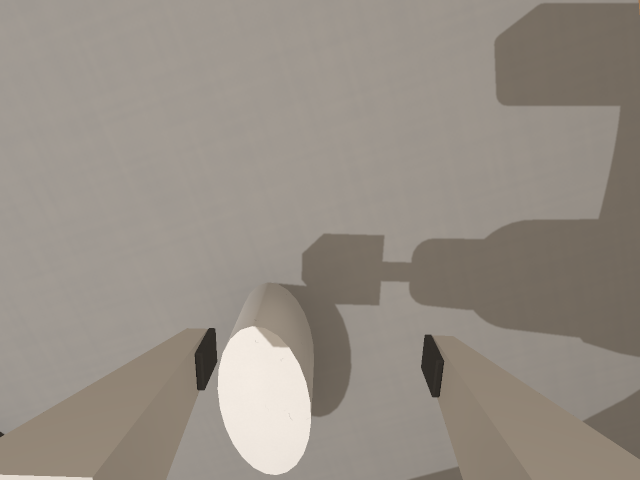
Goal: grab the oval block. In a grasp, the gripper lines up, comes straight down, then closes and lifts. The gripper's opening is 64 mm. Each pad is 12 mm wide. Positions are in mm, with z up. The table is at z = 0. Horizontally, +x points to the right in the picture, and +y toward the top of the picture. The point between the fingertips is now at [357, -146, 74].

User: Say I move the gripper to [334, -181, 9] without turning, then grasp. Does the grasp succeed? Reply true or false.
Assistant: true
